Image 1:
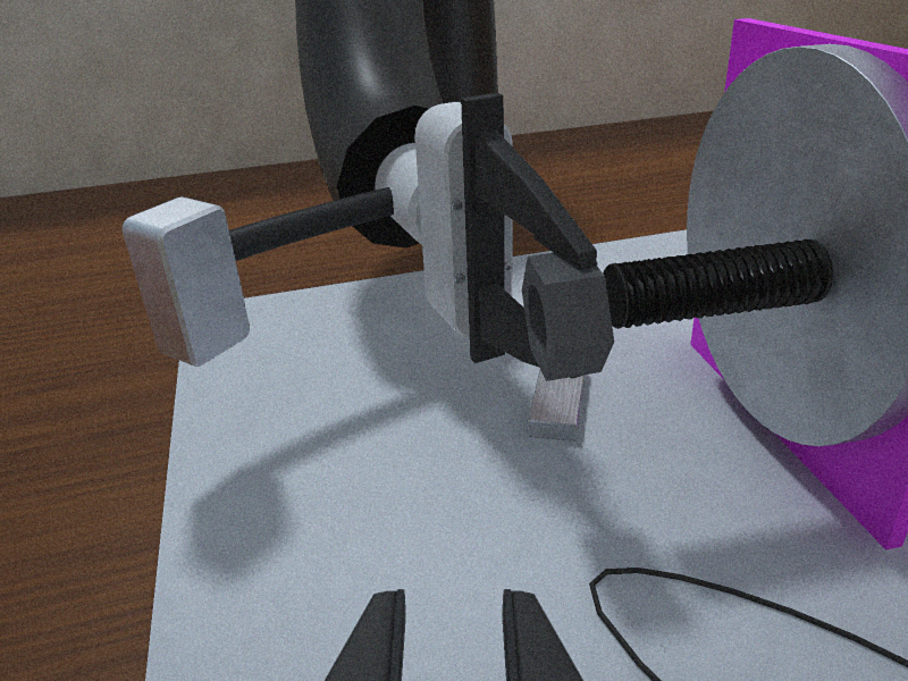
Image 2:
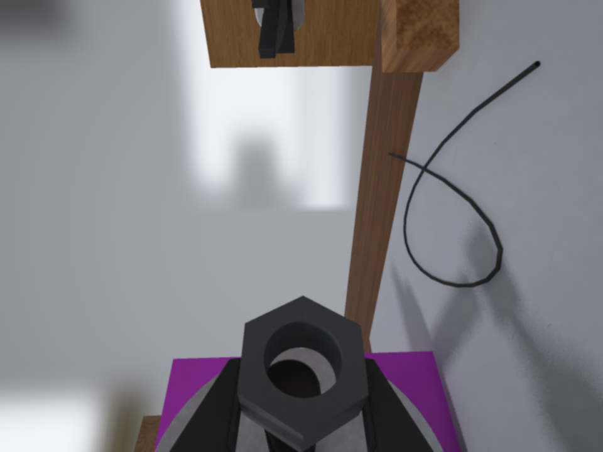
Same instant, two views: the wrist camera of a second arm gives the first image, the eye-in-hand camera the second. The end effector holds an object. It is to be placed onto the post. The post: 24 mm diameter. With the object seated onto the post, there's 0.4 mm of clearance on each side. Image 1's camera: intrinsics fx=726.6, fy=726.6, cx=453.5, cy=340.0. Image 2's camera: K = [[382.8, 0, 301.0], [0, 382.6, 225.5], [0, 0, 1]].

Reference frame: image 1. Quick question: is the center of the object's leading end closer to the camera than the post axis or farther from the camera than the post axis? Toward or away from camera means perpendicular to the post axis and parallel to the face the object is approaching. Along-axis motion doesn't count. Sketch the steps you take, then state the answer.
Image 1: leading end at x=592, y=310, post at x=612, y=296
Image 2: leading end at x=300, y=381, post at x=288, y=388
Let g be the gap along the axis, d the offset away from image 1's camera, and s the offset downward in image 1
s ≈ 3.8 mm
In image 1 it looks 7.1 mm out along the axis: 0.94 g + 0.35 d = 7.1
In image 2 it looks 2.1 mm out along the axis: 0.35 g - 0.85 d + 0.4 s = 2.1
Solving: g = 6.8 mm, d = 2.1 mm
So: Farther
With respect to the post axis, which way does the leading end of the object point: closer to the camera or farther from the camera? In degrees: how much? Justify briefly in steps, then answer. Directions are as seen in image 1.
If it were straight, the object would be seen about 71° from end-on
It's seen about 73° from end-on
Its rear end leans 73 - 71 = 2° farther from the camera, so its leading end points closer to the camera
So: 2 degrees closer
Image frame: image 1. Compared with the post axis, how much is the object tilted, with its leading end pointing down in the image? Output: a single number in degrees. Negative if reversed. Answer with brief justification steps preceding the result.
Leading end at x=592, y=310
20 mm back along its center line: x=537, y=318
If it were straight, that would be at x=538, y=317
The difference has a component of 1.4 px down in the image
At about 2.85 px/mm, that's 1.4 / 2.85 = 0.5 mm
Its rear end leans asin(0.5 / 20) = 1° that way, so its leading end points up in the image
So: -1
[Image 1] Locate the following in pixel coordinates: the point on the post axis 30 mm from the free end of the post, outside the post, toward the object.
x=529, y=307
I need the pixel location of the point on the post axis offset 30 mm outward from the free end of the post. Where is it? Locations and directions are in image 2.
x=286, y=351
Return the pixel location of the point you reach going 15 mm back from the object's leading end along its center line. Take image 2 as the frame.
x=302, y=363
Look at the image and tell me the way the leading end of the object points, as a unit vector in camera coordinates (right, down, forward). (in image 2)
[-0.04, 0.67, 0.74]
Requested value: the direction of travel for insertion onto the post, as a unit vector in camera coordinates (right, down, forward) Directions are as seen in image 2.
[0.00, 0.69, 0.72]
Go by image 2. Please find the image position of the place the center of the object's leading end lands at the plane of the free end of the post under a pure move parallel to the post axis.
x=300, y=388
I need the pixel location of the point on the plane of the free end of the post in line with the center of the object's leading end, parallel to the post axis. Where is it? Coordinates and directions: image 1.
x=611, y=307
